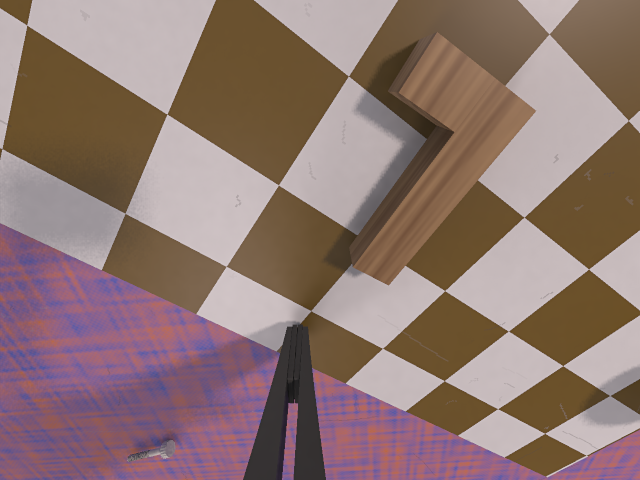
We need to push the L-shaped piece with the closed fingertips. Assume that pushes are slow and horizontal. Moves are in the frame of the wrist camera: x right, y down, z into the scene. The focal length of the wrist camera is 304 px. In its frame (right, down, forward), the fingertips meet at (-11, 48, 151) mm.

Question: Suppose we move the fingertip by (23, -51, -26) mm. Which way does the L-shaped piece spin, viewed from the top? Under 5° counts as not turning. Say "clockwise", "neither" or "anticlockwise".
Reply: neither
